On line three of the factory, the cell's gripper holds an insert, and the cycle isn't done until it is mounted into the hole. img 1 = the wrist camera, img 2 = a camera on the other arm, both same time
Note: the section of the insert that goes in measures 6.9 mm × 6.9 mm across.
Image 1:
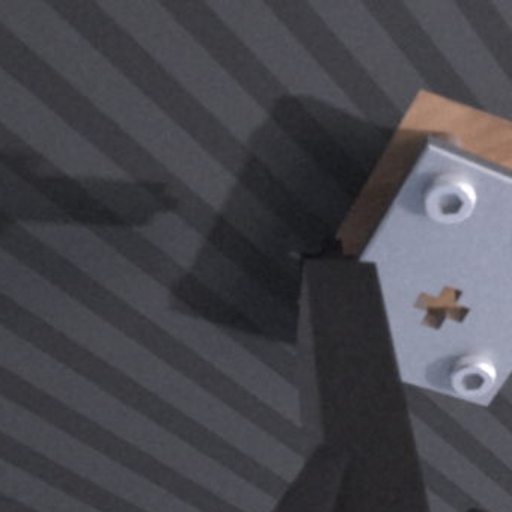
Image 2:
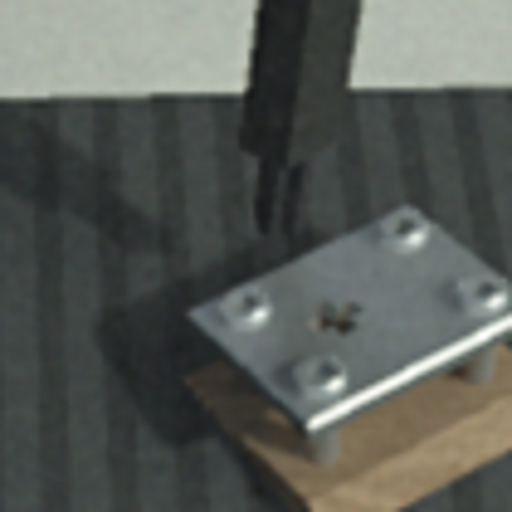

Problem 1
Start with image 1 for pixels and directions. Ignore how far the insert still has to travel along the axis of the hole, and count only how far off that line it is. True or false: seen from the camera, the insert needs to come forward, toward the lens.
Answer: False

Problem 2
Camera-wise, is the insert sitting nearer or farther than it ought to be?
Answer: nearer

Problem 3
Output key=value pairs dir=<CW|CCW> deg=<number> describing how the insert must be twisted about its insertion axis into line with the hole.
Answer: dir=CW deg=18

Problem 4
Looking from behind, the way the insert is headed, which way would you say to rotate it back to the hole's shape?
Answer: Clockwise.

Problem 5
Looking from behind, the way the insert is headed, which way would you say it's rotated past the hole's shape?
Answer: Counterclockwise.

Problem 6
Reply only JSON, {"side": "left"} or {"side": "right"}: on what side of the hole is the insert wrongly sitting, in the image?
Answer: {"side": "left"}

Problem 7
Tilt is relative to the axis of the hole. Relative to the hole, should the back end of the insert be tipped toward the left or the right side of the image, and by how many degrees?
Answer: Toward the left side, 5 degrees

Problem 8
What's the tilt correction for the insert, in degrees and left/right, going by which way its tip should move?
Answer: 5° right

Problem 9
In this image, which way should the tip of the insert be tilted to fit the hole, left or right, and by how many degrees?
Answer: Right, 5 degrees

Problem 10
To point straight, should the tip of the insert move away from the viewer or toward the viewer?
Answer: toward

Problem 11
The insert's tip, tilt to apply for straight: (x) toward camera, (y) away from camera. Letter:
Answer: x
